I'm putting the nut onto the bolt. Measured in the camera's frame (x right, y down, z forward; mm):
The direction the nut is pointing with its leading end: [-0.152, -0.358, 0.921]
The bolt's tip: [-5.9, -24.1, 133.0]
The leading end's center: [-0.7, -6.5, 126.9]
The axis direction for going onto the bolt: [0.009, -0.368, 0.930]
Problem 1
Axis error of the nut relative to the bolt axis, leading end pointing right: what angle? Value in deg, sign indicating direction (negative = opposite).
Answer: -9

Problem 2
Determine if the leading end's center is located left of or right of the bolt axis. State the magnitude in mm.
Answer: 5 mm right

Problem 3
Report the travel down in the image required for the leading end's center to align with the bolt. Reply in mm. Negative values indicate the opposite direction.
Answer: -14

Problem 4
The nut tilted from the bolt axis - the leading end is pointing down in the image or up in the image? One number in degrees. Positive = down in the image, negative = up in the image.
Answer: 0
